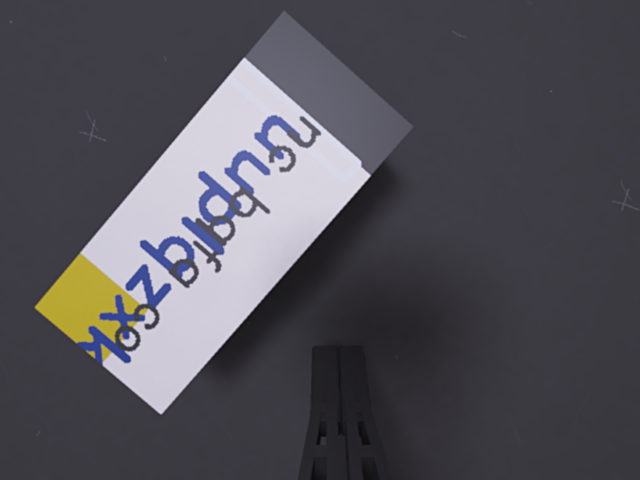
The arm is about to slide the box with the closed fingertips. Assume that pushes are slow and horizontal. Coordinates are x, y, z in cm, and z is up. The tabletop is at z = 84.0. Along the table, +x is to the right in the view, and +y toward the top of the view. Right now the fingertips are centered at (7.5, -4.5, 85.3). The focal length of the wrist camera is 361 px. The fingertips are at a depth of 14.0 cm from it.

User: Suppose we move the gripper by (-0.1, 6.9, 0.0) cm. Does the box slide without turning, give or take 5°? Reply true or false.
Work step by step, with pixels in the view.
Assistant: The push goes from (337, 353) to (334, 172).
In the view, it goes mostly up.
The center of mass is at (240, 219). Projected to the push's height, it's at (247, 219).
The push's line passes right of the center of mass.
Pushing up, right of the center of mass, turns it counterclockwise.
Answer: false

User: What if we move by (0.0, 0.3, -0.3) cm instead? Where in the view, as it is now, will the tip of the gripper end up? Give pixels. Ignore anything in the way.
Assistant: (337, 342)

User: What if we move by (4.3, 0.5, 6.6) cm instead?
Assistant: (564, 448)
